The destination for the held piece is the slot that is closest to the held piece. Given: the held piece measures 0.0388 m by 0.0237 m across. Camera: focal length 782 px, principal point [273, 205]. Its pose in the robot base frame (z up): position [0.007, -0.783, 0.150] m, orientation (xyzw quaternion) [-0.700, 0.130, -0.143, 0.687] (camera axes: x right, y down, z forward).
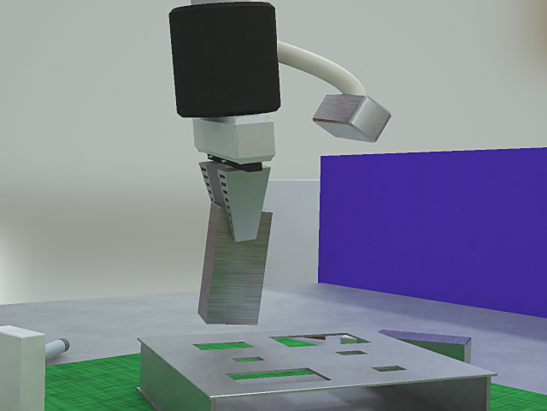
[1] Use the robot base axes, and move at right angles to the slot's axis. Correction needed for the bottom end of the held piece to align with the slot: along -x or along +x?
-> -x
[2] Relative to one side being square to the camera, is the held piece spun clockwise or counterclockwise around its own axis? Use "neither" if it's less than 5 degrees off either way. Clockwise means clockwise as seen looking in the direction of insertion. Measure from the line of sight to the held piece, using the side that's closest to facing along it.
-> Counterclockwise
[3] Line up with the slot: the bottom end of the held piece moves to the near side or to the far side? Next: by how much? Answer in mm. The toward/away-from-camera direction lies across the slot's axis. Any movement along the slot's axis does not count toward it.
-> Can't tell exactly from this view: probably between 10.0 mm to the near side and 6.0 mm to the far side. A closer look or another angle would help.
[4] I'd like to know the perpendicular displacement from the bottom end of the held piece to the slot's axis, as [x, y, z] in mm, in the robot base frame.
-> [-2.6, -0.2, 0.0]
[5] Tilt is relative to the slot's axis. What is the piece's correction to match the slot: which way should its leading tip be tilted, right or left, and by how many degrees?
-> Right, 6 degrees
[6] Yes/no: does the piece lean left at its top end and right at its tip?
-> no
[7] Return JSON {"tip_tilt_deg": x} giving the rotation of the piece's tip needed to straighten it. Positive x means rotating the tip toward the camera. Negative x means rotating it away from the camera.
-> {"tip_tilt_deg": 8}
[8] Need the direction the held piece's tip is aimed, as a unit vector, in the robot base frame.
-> [-0.05, 0.17, -0.98]
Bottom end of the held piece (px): [227, 319]
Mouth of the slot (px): [223, 344]
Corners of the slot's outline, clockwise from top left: [192, 343], [243, 340], [255, 346], [202, 349]
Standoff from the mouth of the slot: 18.5 mm
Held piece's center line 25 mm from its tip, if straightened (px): [228, 284]
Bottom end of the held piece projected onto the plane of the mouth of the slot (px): [226, 344]
